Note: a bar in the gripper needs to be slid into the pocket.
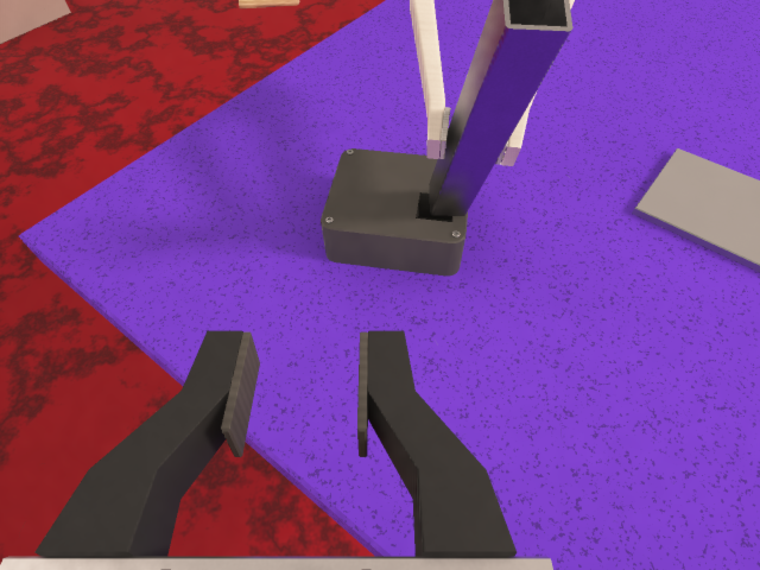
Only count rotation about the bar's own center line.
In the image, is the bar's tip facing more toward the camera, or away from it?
Away
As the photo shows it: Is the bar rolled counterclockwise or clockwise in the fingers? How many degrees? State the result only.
Counterclockwise, 9 deg
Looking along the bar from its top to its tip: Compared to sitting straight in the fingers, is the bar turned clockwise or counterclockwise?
Counterclockwise
